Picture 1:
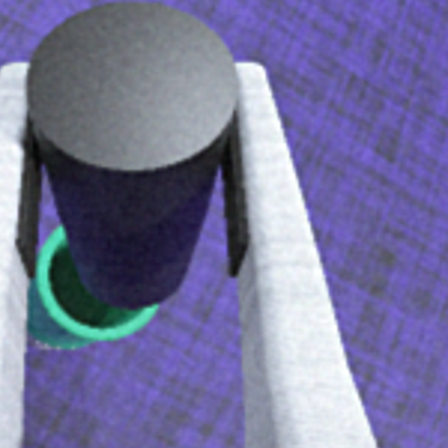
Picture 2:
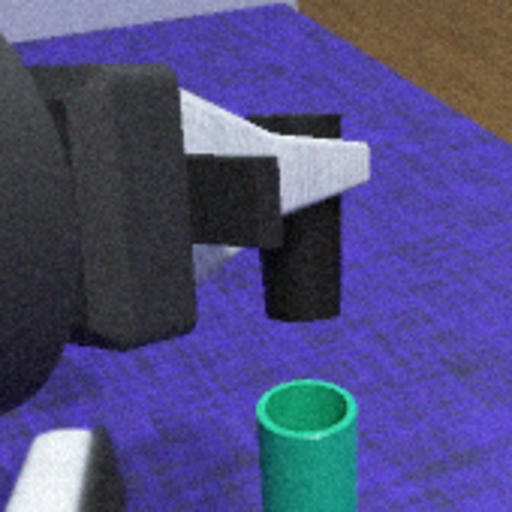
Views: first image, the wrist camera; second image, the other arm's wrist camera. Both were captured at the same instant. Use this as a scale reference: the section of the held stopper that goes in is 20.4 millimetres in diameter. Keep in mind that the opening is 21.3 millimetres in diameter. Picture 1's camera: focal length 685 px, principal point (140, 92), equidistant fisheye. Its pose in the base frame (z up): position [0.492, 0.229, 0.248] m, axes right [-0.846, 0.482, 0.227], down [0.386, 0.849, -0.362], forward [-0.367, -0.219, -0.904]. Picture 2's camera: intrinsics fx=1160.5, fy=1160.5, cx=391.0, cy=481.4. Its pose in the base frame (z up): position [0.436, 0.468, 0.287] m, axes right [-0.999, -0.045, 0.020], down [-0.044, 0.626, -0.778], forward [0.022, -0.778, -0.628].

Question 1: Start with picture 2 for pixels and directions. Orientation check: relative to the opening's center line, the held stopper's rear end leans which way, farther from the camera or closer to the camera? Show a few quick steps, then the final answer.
If it were straight, the held stopper would be seen about 59° from end-on
It's seen about 79° from end-on
Its rear end leans 79 - 59 = 20° farther from the camera, so its tip points closer to the camera
=> Farther
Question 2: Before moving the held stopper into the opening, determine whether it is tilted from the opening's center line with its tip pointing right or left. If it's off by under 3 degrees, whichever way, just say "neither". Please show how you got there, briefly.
Tip at (303, 314)
30 mm back along its center line: (297, 185)
If it were straight, that would be at (300, 197)
The difference has a component of 2.3 px left
At about 4.42 px/mm, that's 2.3 / 4.42 = 0.5 mm
Its rear end leans asin(0.5 / 30) = 1° that way, so its tip points right
=> neither
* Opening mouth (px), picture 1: (102, 275)
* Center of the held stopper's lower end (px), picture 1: (132, 256)
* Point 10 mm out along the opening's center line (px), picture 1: (112, 269)
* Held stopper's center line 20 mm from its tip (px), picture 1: (132, 197)
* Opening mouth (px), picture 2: (306, 407)
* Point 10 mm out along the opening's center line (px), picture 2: (305, 374)
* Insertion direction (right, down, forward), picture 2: [-0.02, 0.78, 0.63]
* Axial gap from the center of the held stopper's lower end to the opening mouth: 27.1 mm
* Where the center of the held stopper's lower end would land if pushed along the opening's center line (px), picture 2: (306, 407)
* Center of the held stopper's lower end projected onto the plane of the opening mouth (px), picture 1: (102, 275)
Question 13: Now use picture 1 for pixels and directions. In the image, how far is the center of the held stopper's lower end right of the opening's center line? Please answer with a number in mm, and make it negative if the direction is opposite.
0.0
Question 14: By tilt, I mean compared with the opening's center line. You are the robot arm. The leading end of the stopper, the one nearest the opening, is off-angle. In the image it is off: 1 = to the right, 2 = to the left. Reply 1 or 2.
1
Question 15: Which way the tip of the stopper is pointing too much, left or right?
It points too much to the right.
